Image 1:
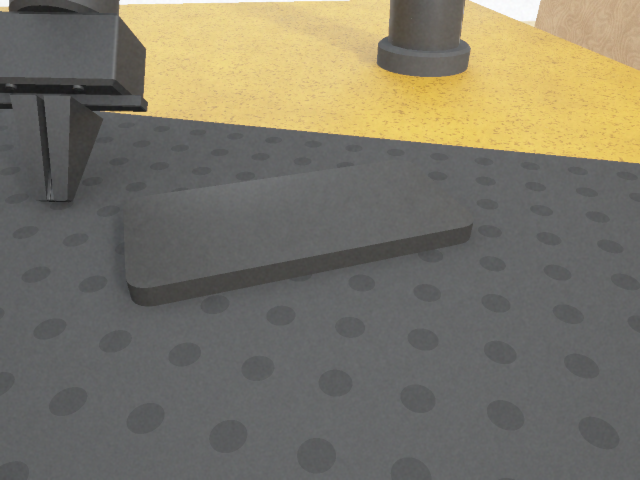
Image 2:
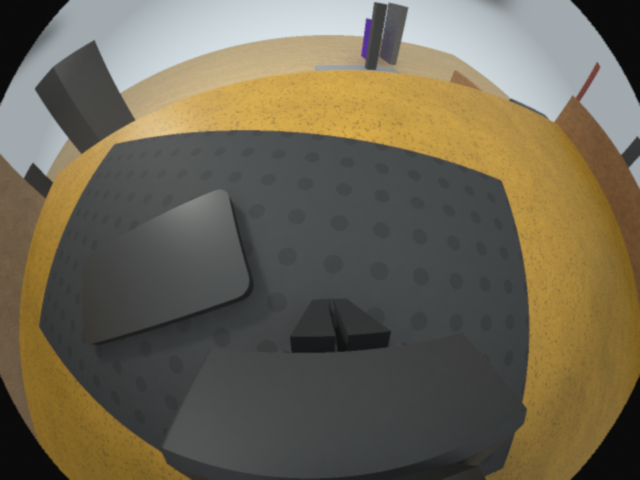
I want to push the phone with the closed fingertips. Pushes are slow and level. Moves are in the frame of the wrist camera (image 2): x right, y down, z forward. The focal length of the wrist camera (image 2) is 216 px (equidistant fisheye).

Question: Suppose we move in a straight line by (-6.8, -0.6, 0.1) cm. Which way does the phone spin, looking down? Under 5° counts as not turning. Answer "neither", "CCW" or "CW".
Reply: neither
